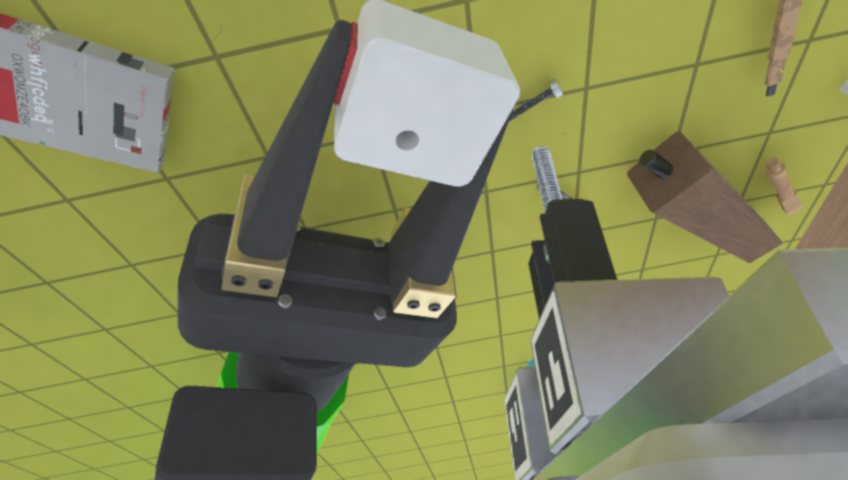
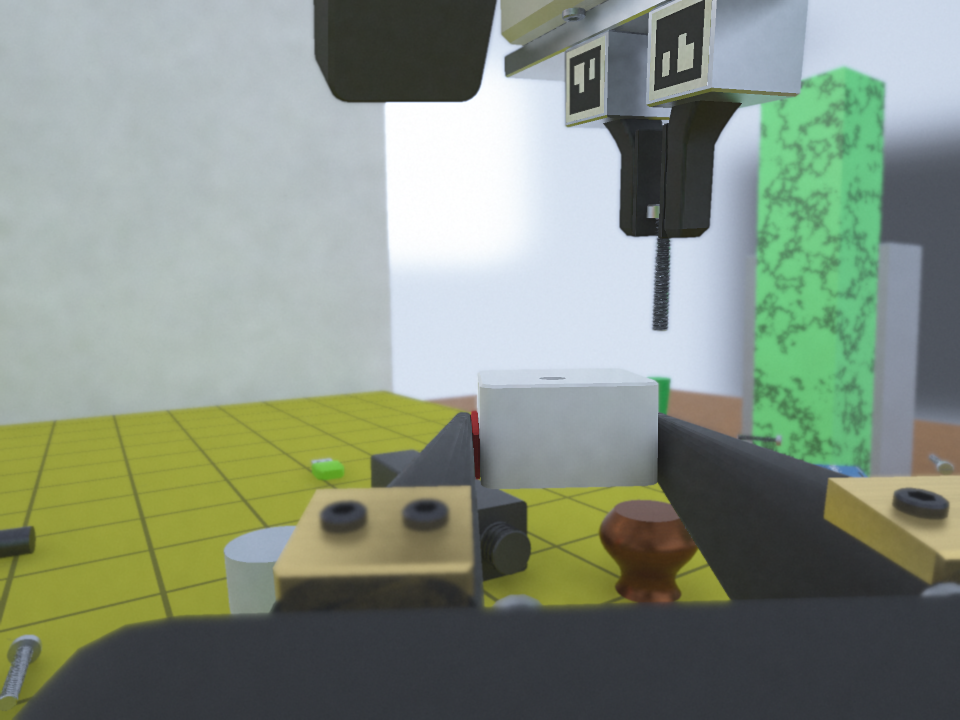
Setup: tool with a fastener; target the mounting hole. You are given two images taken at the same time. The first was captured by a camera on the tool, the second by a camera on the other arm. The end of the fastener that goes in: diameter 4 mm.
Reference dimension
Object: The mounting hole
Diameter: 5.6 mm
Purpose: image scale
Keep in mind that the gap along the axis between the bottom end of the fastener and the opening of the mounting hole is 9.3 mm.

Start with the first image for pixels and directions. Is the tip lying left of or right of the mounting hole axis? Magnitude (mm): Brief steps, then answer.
Tip at (540,152), mounting hole at (407,140)
Gap along the axis ≈ 9.3 mm
Pushed straight in, it lands at (529,128)
Its miss has a component of 120.1 px right
Scale that way ≈ 4.36 px/mm
Offset = 120.1 / 4.36 = 27.5 mm
Answer: Right, 27.5 mm
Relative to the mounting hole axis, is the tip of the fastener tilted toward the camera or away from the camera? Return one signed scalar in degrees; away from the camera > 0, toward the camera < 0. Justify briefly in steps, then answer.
If it were straight, the fastener would be seen about 41° from end-on
It's seen about 47° from end-on
Its tail end leans 47 - 41 = 6° away from the camera, so its tip points toward the camera
Answer: -6
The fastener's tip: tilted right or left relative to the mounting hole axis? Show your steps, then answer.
Tip at (540,152)
10 mm back along its center line: (548,186)
If it were straight, that would be at (553,181)
The difference has a component of 5.7 px left
At about 4.98 px/mm, that's 5.7 / 4.98 = 1.1 mm
Its tail end leans asin(1.1 / 10) = 6° that way, so its tip points right
Answer: Right
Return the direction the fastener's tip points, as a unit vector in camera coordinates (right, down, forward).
[-0.04, -0.82, 0.58]
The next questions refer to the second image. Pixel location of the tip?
(659,329)
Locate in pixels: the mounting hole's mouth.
(552,378)
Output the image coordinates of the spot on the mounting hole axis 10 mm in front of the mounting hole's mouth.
(552,330)
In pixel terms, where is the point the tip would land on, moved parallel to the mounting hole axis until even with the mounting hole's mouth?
(659,370)
